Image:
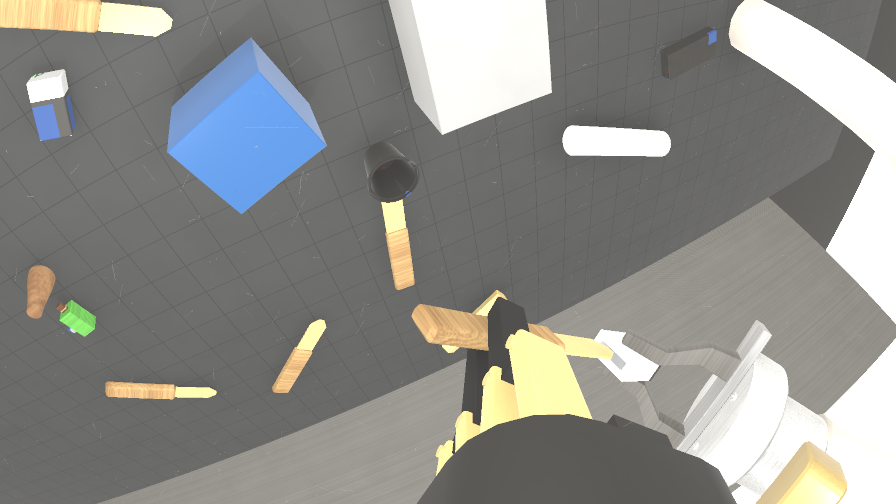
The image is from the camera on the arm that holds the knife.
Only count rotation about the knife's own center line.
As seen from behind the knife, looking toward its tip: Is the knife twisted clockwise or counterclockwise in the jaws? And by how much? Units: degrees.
Counterclockwise, 4.0°

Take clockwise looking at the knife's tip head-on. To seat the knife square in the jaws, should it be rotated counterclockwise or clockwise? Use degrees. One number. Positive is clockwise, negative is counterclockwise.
-4.0

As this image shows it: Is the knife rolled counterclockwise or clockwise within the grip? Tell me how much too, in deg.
Counterclockwise, 4.0°

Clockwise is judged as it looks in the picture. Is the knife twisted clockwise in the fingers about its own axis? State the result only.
No
